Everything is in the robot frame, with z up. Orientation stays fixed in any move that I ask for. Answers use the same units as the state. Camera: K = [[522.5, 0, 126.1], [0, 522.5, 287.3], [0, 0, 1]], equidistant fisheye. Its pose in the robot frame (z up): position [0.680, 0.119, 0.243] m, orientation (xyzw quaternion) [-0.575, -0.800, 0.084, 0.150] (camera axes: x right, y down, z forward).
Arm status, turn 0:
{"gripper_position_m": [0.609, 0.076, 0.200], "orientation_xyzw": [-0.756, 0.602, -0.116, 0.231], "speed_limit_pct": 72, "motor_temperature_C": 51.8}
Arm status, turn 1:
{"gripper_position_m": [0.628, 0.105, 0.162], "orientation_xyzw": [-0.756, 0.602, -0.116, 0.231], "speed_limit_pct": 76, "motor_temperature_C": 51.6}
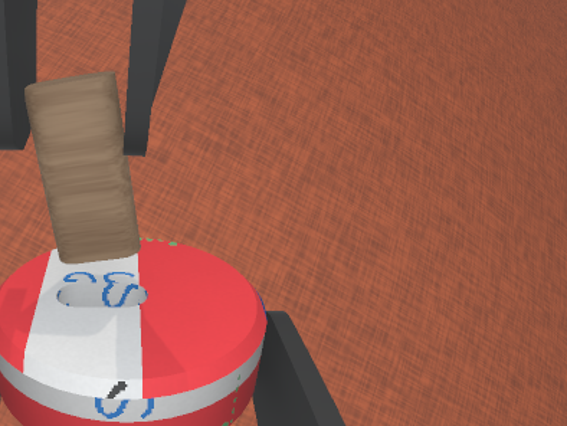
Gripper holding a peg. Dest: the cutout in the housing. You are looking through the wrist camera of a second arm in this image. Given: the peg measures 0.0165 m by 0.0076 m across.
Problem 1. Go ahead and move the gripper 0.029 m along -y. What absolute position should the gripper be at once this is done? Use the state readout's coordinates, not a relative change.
[0.628, 0.076, 0.162]
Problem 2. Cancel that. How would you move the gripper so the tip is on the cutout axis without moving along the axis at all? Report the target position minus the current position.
[0.005, 0.001, 0.004]
